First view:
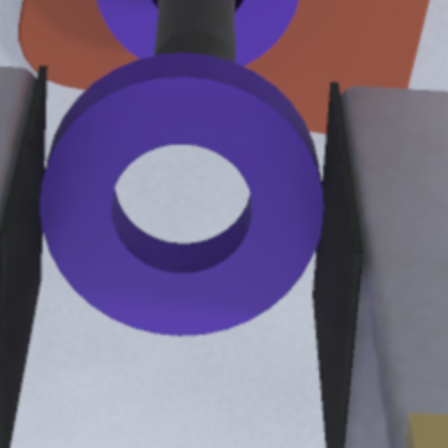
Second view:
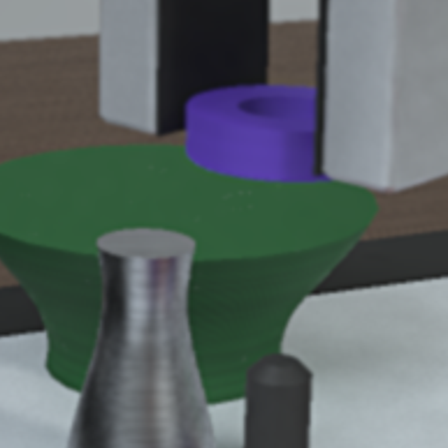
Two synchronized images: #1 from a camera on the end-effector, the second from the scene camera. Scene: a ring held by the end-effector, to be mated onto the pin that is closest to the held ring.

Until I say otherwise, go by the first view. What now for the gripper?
It's lined up and straight, so guide it straight on.
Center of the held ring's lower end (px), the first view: (183, 180)
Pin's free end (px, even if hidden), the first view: (194, 76)
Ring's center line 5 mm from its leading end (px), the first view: (182, 202)
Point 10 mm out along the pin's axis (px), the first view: (192, 109)
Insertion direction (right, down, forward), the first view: [-0.01, -0.35, 0.94]
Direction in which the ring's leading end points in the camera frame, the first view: [0.00, -0.35, 0.94]
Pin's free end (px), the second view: (279, 360)
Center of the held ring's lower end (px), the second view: (284, 156)
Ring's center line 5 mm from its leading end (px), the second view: (286, 120)
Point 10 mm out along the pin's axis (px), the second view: (282, 291)
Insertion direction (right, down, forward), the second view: [-0.03, 0.96, 0.26]
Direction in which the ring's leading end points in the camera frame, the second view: [-0.03, 0.97, 0.26]
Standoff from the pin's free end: 29.0 mm
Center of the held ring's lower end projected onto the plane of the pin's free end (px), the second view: (276, 358)
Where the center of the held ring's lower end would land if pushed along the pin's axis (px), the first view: (187, 76)
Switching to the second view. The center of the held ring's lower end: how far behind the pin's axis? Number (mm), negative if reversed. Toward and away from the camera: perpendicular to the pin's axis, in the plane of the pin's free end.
+0.4
